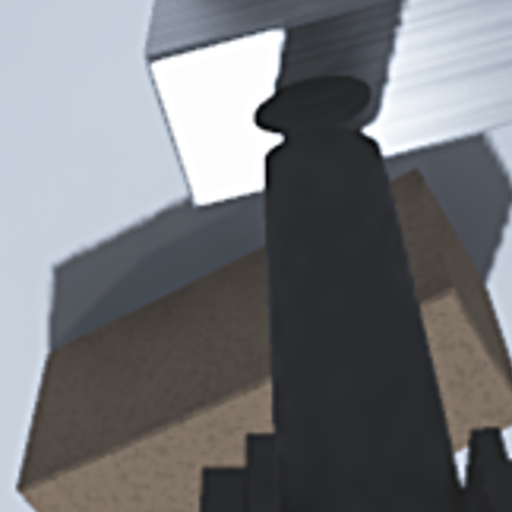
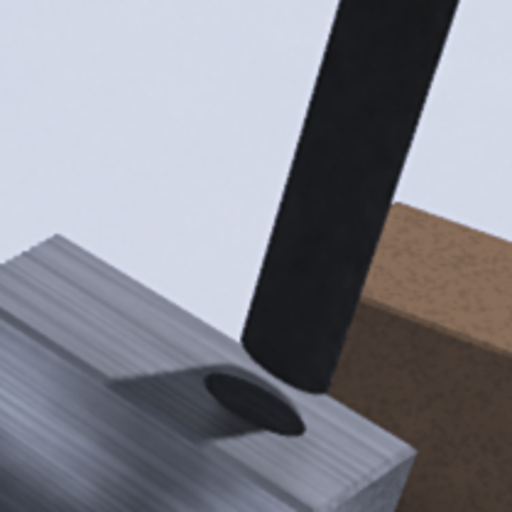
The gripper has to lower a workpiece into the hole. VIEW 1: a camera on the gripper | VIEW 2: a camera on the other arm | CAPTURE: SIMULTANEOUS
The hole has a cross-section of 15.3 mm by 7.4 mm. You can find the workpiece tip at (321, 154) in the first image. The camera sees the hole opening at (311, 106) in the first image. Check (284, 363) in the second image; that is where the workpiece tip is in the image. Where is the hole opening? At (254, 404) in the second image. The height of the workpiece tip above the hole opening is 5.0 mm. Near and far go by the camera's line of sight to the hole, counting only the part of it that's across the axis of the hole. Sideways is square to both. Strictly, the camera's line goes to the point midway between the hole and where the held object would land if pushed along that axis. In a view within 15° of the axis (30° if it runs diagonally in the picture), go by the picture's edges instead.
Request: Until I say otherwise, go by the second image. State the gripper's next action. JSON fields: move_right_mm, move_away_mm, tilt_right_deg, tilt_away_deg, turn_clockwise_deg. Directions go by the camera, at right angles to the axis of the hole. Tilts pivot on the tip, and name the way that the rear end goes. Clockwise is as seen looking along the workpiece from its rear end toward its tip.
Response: {"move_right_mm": -2.0, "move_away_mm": -3.8, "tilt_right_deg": 0, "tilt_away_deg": 0, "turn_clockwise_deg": -8}
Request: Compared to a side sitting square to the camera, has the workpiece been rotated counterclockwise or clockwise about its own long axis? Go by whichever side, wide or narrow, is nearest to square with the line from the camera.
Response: Clockwise
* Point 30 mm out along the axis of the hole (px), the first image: (327, 223)
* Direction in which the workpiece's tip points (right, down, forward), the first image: [0.00, -0.31, 0.95]
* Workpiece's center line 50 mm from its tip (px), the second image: (388, 29)
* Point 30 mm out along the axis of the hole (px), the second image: (311, 219)
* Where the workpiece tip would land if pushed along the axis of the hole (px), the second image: (274, 391)
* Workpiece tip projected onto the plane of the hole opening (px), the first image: (319, 136)
